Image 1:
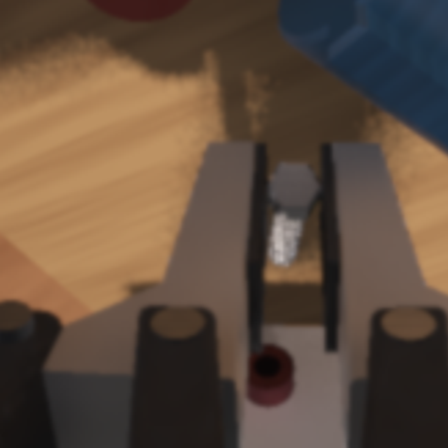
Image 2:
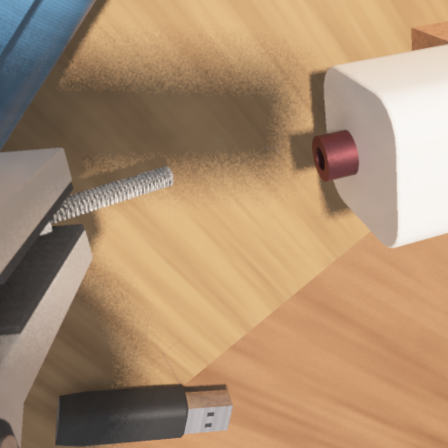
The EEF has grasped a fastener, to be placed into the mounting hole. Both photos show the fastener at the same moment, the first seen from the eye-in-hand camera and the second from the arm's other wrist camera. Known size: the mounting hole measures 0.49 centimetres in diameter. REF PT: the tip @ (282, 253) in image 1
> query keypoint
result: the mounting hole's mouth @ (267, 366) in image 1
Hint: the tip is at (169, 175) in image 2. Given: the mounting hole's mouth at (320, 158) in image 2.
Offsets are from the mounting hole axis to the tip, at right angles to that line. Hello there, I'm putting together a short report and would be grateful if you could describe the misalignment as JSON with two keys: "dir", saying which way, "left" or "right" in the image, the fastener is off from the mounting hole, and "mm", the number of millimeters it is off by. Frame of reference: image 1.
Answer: {"dir": "right", "mm": 3}
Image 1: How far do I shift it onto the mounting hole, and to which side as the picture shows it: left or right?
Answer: 3 mm to the left
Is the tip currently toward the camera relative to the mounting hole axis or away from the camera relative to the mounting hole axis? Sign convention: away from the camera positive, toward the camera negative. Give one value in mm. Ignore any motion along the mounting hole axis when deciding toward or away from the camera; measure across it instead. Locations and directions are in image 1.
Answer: 1
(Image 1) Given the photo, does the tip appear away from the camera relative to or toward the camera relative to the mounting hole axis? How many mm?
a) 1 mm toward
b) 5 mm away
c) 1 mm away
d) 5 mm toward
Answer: c
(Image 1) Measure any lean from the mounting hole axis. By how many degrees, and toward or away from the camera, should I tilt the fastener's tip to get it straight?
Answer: 20 degrees, toward the camera.
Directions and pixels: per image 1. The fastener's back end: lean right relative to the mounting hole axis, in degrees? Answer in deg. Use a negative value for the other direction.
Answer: 3
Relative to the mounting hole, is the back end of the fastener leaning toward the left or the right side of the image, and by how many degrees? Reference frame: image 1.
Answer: Toward the right side, 3 degrees
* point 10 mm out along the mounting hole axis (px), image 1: (265, 335)
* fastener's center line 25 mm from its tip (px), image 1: (293, 191)
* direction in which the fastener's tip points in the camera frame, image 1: [-0.08, 0.50, 0.86]
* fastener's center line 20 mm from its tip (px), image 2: (63, 208)
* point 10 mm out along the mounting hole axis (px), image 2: (273, 169)
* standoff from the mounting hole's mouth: 30 mm
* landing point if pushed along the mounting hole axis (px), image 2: (316, 143)
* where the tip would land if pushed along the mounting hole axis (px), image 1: (283, 358)
